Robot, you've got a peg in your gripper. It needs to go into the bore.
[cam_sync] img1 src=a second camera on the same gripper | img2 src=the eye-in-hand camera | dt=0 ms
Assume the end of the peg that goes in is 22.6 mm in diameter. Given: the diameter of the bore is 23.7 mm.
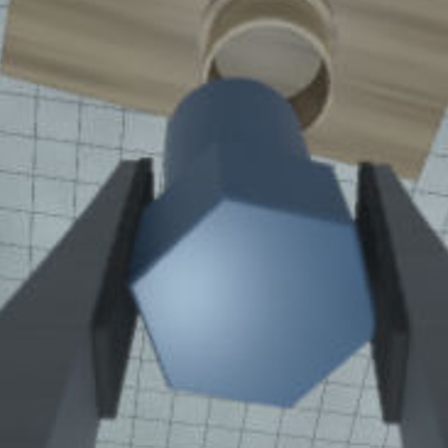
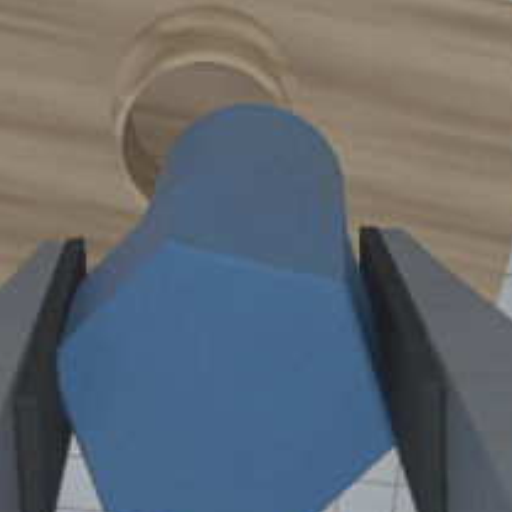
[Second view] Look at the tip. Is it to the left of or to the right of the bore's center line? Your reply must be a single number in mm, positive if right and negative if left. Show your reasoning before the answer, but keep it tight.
Tip at (252, 186), bore at (205, 143)
Gap along the axis ≈ 24.1 mm
Pushed straight in, it lands at (246, 137)
Its miss has a component of 40.8 px right
Scale that way ≈ 7.02 px/mm
Offset = 40.8 / 7.02 = 5.8 mm
Answer: 5.8
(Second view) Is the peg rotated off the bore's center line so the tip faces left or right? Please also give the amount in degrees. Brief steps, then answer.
Tip at (252, 186)
50 mm back along its center line: (223, 384)
If it were straight, that would be at (275, 358)
The difference has a component of 51.5 px left
At about 11.79 px/mm, that's 51.5 / 11.79 = 4.4 mm
Its rear end leans asin(4.4 / 50) = 5° that way, so its tip points right
Answer: 5° right
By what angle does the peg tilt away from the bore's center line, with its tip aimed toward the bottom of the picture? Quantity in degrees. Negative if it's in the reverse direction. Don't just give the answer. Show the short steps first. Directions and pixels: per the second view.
Tip at (252, 186)
50 mm back along its center line: (223, 384)
If it were straight, that would be at (275, 358)
The difference has a component of 28.2 px toward the bottom of the picture
At about 11.02 px/mm, that's 28.2 / 11.02 = 2.6 mm
Its rear end leans asin(2.6 / 50) = 3° that way, so its tip points toward the top of the picture
Answer: -3
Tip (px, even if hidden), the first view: (233, 138)
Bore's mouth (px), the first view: (268, 85)
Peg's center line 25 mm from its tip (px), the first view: (242, 202)
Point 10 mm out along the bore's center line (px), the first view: (268, 104)
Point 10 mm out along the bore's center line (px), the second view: (205, 162)
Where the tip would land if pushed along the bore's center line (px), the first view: (237, 87)
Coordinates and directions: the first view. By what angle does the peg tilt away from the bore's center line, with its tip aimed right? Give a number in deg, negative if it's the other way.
-5
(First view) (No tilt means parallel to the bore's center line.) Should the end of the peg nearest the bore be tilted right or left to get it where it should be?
right
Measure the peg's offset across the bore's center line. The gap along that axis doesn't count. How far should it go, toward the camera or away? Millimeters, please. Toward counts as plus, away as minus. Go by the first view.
+0.7 mm
